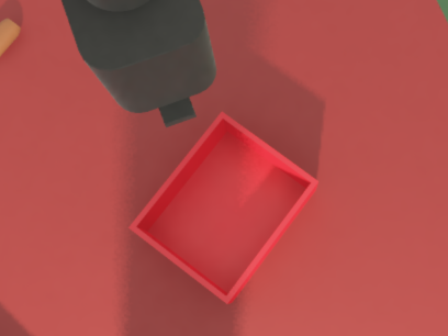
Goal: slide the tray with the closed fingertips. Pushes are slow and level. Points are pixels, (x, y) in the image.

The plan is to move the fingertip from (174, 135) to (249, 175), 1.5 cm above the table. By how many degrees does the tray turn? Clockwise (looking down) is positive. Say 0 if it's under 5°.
31
